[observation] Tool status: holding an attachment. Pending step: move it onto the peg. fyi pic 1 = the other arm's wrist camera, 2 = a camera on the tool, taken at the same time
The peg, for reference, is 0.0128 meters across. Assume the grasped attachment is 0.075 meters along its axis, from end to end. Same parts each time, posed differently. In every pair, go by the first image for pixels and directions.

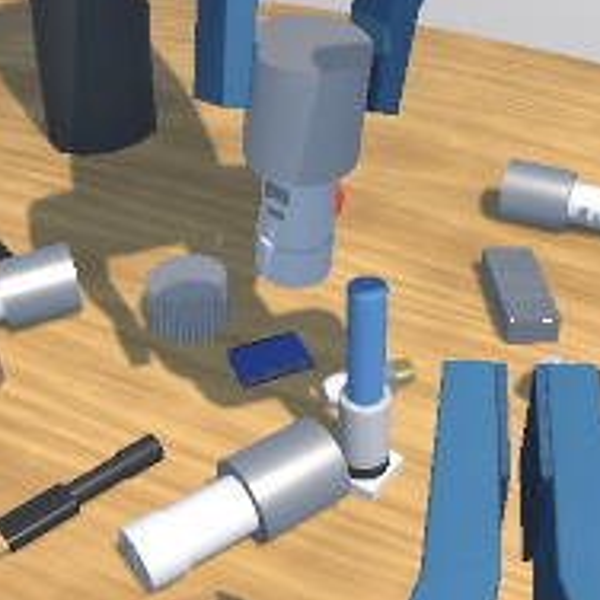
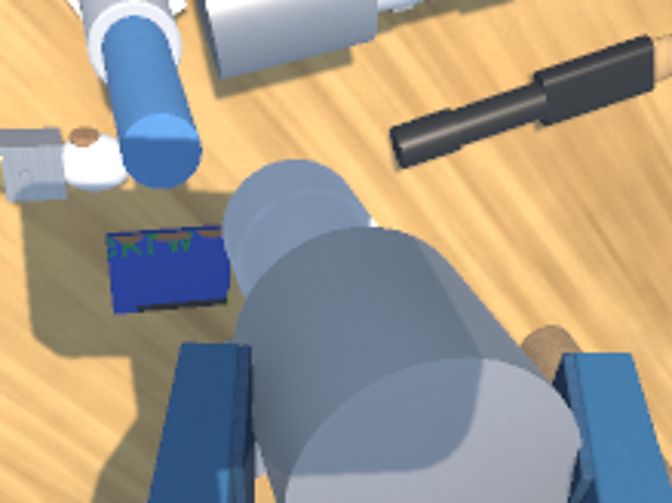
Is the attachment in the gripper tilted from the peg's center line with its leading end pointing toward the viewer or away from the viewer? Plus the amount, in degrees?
8° away
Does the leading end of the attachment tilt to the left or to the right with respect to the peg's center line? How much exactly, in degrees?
4° left
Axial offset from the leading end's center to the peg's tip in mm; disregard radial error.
8.0 mm

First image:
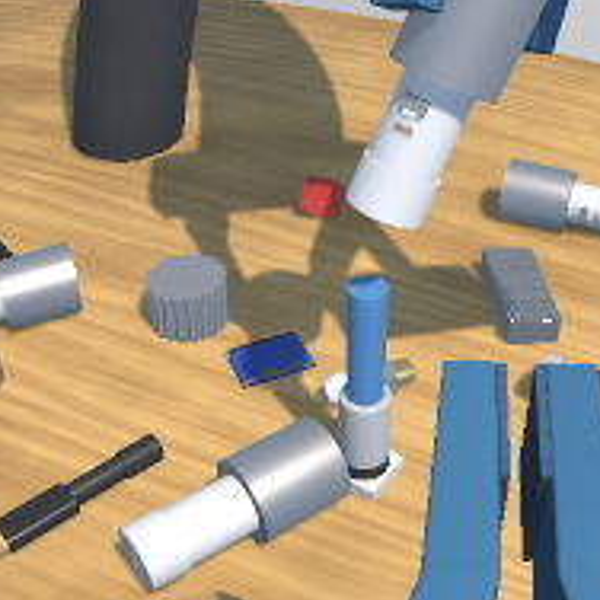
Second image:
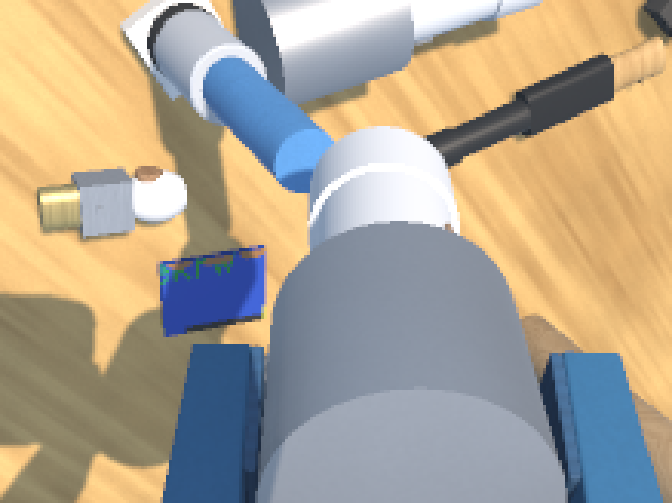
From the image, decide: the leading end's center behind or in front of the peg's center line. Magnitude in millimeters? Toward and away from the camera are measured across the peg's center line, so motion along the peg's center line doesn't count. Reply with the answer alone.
6.0 mm in front
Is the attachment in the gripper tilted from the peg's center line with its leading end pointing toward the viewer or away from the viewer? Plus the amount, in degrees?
12° toward
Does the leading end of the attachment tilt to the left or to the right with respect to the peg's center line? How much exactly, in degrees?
21° left
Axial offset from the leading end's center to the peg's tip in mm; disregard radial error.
31.3 mm

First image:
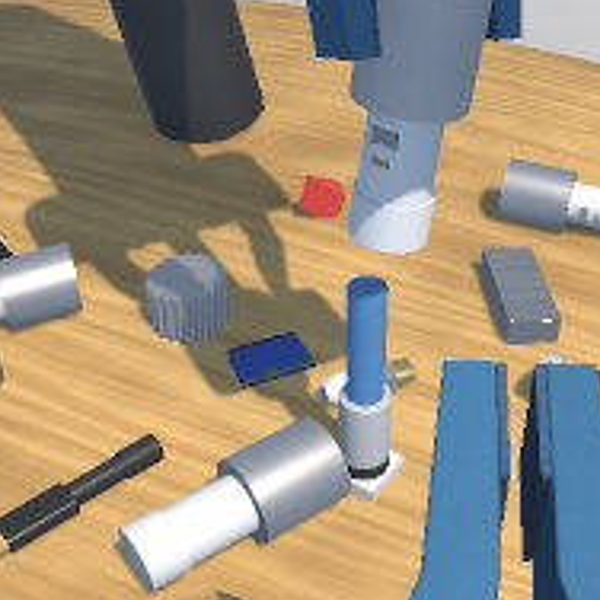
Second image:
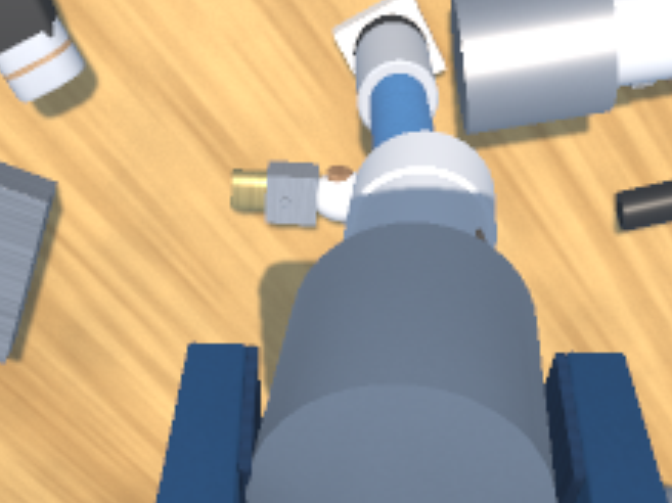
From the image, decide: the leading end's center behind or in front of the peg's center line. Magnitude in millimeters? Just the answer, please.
8.3 mm in front
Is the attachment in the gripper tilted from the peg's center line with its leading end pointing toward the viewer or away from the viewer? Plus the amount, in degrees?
2° toward
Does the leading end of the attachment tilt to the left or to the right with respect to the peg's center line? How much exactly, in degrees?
6° left
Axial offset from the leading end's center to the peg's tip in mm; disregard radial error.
25.2 mm
